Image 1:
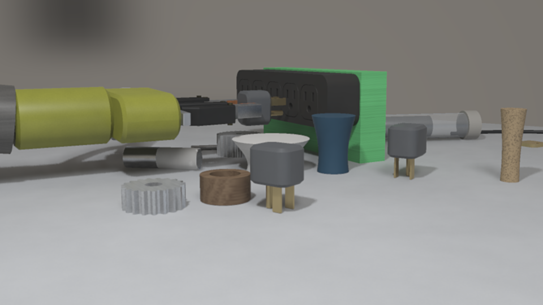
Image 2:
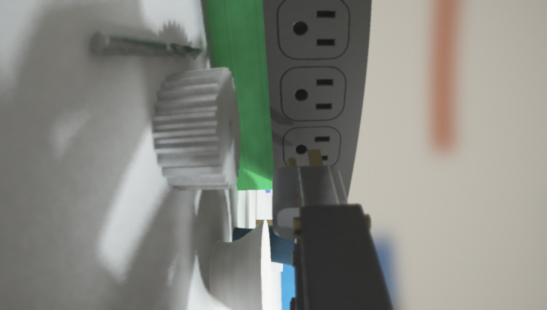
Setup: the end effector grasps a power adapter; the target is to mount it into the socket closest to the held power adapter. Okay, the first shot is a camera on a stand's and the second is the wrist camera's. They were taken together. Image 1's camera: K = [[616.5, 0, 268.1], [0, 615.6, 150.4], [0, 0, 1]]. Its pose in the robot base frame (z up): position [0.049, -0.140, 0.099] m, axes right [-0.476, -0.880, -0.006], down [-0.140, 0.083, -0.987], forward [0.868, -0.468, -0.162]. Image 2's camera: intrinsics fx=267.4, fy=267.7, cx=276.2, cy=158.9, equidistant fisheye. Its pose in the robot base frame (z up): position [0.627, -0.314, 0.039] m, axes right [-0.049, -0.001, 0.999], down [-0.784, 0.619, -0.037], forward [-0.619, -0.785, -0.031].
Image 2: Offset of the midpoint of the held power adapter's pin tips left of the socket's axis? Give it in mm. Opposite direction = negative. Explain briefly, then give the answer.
Tip at (302, 160), socket at (311, 149)
Gap along the axis ≈ 8.9 mm
Pushed straight in, it lands at (301, 150)
Its miss has a component of 10.2 px left
Scale that way ≈ 1.86 px/mm
Offset = 10.2 / 1.86 = 5.5 mm
So: 5.5

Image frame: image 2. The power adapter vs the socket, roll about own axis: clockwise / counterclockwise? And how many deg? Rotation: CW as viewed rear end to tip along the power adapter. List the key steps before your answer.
Across its tip, its midline runs from (286, 160) to (318, 160)
Matched to the socket, that would run from (286, 160) to (318, 159)
So it's rolled about 1° clockwise
So: Clockwise, 1 degree
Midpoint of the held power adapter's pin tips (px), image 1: (282, 106)
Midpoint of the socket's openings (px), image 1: (290, 100)
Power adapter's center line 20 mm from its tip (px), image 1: (263, 107)
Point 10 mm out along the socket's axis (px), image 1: (281, 100)
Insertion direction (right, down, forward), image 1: [0.88, -0.08, 0.47]
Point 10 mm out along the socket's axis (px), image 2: (313, 161)
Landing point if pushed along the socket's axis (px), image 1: (290, 105)

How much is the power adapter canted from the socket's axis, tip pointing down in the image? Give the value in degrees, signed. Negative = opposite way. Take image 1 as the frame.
0
